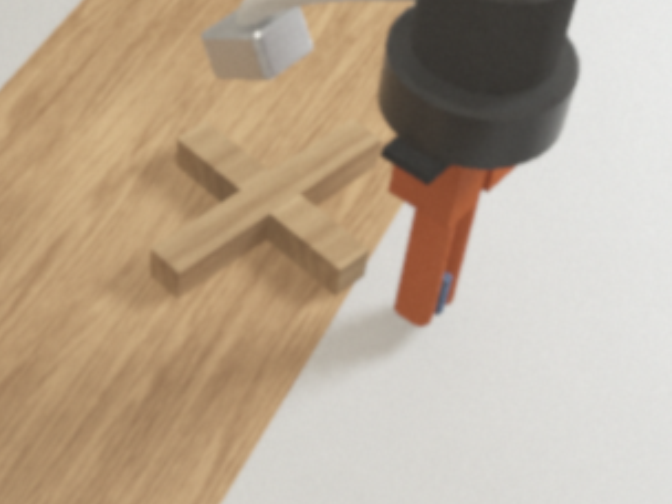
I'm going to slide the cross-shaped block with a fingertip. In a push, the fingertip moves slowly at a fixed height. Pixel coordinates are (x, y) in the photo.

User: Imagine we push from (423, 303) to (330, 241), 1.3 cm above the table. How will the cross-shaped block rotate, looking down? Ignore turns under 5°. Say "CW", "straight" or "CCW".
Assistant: straight
